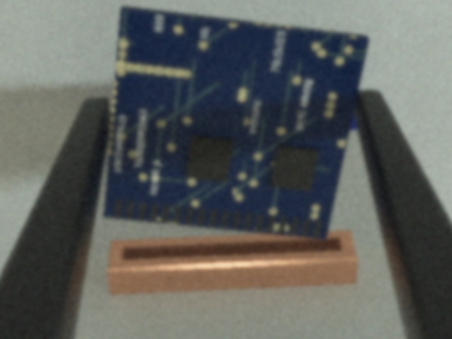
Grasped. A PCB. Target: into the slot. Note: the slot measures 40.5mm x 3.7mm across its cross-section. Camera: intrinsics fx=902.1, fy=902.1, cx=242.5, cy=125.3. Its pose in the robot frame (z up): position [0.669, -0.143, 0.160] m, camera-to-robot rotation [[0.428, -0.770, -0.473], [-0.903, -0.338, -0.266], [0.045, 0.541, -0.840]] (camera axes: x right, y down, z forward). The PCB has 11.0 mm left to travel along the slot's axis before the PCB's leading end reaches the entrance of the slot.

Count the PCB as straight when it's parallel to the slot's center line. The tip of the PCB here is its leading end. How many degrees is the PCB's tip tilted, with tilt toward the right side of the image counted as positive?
-9°
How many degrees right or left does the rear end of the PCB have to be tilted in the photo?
9° left.
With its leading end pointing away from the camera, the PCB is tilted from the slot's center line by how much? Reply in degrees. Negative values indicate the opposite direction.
-6
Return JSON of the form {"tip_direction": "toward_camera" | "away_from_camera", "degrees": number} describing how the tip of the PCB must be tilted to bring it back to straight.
{"tip_direction": "away_from_camera", "degrees": 6}
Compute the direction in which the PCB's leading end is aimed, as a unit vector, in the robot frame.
[-0.95, -0.29, 0.10]
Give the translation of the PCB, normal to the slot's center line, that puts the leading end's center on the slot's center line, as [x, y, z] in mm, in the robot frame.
[1.2, -2.5, -7.0]
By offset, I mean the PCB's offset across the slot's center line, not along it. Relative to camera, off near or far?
Near
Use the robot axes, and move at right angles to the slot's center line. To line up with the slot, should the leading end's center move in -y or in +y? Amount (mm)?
-y, 2 mm
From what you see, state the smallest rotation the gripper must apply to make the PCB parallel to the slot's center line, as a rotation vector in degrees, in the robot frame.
[3, -5, 9]
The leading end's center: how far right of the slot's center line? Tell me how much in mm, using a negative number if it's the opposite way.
-3
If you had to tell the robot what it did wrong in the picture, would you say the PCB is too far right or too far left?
I'd say it's too far left.
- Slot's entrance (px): (232, 248)
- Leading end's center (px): (215, 227)
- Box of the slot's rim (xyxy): [121, 237, 342, 260]
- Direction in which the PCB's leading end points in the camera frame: [-0.14, 0.89, 0.44]
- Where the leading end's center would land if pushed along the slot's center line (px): (217, 275)
